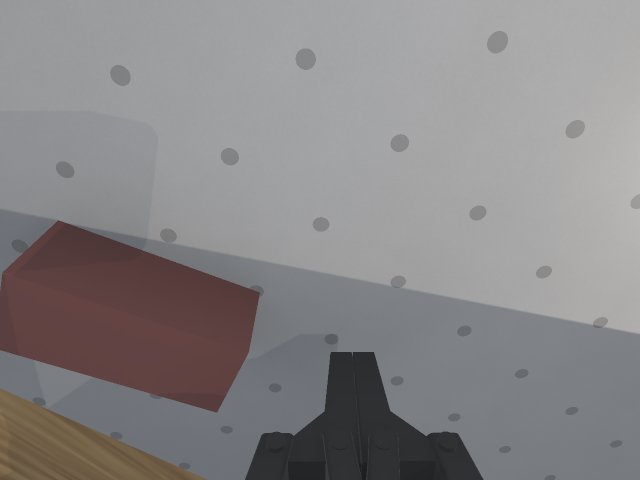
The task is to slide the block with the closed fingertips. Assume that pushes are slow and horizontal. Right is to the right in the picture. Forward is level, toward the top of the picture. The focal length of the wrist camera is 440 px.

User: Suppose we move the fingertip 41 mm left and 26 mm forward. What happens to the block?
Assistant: It slides, and turns counterclockwise by about 20° (seen from above).

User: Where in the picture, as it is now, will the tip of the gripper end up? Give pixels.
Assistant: [208, 309]

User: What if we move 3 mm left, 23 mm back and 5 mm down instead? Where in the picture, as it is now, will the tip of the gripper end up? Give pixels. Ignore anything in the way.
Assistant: [338, 411]
